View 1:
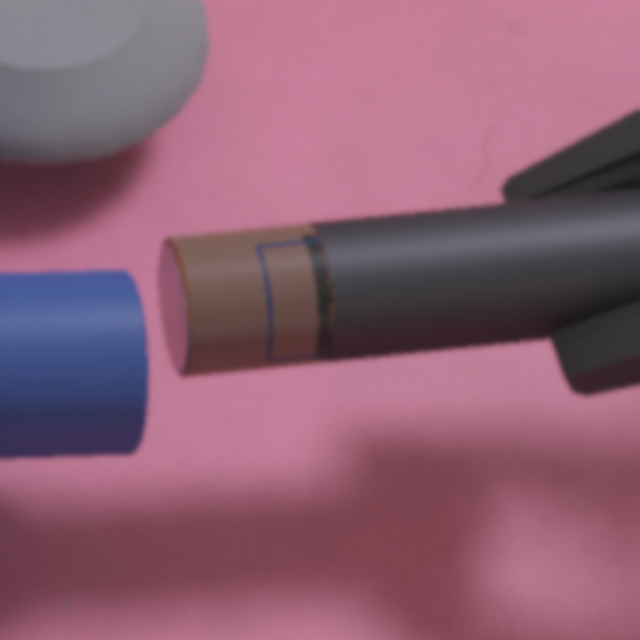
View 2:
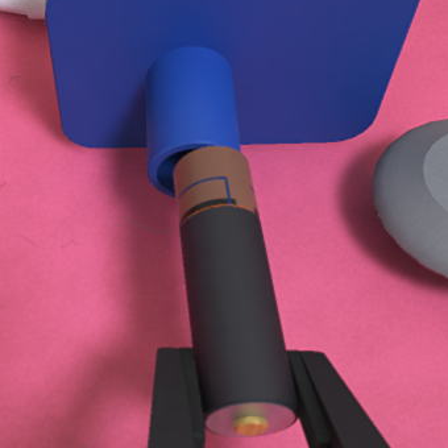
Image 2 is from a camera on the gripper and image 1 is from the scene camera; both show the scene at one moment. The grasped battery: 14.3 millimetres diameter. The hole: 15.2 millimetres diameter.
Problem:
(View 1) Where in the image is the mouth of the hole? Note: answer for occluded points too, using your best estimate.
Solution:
[130, 361]
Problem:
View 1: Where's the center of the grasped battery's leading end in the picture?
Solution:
[171, 307]
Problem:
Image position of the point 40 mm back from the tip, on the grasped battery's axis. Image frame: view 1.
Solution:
[561, 267]
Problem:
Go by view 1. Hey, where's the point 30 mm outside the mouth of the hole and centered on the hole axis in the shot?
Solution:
[421, 352]
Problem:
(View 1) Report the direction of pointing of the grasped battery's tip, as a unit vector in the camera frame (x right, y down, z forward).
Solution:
[-0.99, 0.10, -0.05]
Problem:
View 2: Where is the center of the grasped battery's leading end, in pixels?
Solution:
[210, 170]
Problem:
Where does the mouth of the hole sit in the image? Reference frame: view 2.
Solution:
[194, 173]
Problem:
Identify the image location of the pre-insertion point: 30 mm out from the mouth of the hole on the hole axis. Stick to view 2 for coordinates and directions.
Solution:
[203, 305]
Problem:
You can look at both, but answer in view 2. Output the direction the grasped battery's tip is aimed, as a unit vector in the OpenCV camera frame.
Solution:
[0.02, -0.79, 0.61]
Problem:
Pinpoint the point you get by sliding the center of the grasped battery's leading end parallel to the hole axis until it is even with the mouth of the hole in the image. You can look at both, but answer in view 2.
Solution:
[209, 155]
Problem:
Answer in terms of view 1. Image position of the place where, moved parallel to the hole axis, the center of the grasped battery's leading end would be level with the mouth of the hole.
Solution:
[134, 308]
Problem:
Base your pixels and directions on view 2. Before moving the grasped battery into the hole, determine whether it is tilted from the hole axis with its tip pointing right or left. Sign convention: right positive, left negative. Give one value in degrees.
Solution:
-3
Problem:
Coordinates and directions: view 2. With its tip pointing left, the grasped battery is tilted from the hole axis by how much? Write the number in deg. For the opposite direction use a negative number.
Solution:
+3
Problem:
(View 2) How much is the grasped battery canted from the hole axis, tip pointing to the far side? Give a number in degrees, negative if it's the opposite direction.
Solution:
+3
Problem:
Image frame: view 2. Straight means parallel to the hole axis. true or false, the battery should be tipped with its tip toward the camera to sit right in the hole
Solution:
true
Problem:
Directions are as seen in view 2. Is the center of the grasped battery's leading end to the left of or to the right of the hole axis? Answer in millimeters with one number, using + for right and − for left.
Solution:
+3
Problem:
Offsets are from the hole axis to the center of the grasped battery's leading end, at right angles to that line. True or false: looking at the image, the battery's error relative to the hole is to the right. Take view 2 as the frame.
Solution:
True
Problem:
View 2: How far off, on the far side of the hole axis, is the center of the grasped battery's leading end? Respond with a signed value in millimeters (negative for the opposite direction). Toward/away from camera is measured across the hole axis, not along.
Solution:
-5
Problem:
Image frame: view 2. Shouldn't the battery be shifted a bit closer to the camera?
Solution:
No
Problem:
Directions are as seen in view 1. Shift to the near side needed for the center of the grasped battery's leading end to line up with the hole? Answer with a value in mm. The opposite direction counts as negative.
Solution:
-3
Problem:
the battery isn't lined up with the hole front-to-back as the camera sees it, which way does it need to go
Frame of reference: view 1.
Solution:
back, away from the camera
